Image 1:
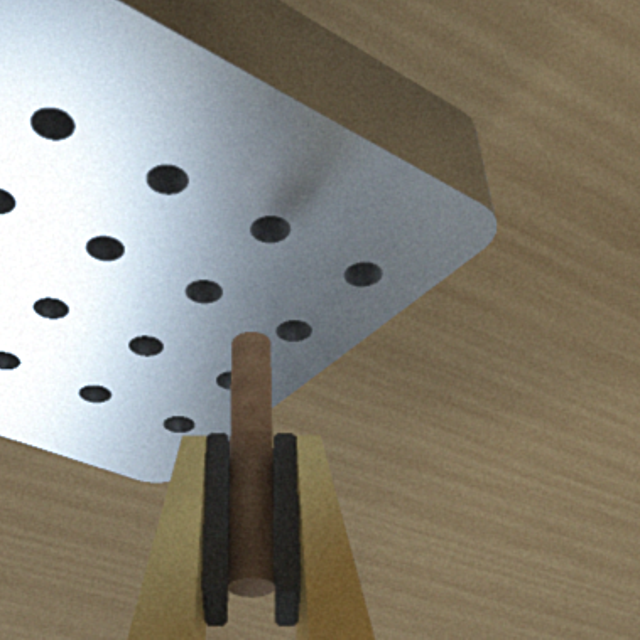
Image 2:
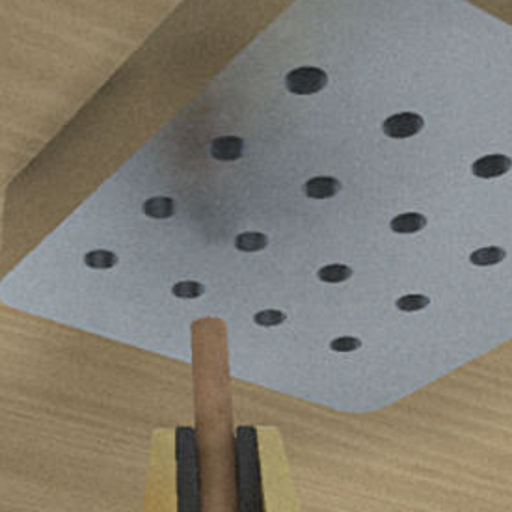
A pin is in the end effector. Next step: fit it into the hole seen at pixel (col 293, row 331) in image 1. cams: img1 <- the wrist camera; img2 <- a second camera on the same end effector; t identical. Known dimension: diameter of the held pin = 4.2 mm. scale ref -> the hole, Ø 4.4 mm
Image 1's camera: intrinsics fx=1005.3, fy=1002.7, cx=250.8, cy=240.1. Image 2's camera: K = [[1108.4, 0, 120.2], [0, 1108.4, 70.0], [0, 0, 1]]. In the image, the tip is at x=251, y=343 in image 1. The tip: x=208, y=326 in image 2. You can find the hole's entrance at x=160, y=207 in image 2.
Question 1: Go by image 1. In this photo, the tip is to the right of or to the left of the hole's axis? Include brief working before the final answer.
Tip at x=251, y=343, hole at x=293, y=331
Gap along the axis ≈ 9.4 mm
Pushed straight in, it lands at x=251, y=275
Its miss has a component of 41.5 px to the left
Scale that way ≈ 8.63 px/mm
Offset = 41.5 / 8.63 = 4.8 mm
Answer: Left

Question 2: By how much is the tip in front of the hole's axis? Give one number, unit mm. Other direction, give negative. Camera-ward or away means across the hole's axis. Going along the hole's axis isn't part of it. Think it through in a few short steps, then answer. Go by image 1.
Image 1: tip at x=251, y=343, hole at x=293, y=331
Image 2: tip at x=208, y=326, hole at x=160, y=207
Let g be the gap along the axis, d the offset away from image 1's camera, and s the offset to the right in image 1
s ≈ -4.8 mm
In image 1 it looks 1.2 mm out along the axis: 0.8 g + 0.6 d + 0.01 s = 1.2
In image 2 it looks 13.5 mm out along the axis: 0.82 g - 0.57 d + 0.02 s = 13.5
Solving: g = 9.4 mm, d = -10.4 mm
Answer: +10.4

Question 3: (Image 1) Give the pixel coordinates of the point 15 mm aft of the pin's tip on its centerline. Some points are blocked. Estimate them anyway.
x=251, y=470

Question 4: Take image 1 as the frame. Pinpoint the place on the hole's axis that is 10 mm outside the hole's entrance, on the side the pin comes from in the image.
x=296, y=401

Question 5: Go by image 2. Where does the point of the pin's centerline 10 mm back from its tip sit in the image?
x=213, y=408

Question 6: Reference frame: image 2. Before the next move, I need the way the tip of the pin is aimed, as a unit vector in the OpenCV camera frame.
[0.00, -0.74, 0.67]

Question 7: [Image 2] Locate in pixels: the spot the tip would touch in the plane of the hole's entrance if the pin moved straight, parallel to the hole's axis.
x=204, y=256

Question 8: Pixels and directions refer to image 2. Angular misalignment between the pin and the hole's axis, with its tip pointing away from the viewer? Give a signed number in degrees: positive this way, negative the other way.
0

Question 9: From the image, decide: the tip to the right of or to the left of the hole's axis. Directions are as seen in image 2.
Right
